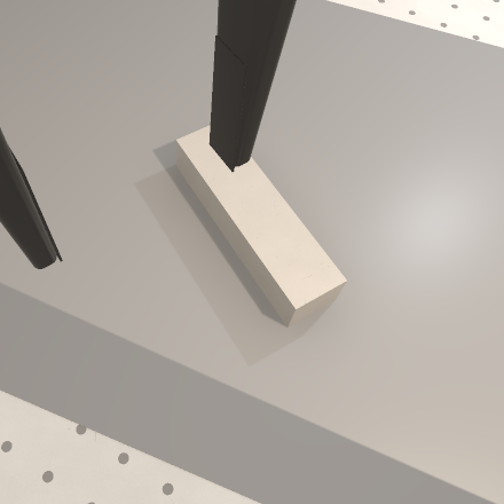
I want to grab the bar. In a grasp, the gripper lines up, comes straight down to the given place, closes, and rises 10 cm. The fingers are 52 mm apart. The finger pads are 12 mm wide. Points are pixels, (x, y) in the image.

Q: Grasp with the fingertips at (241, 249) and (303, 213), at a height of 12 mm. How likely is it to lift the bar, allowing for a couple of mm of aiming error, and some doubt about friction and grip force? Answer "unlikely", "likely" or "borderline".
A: borderline
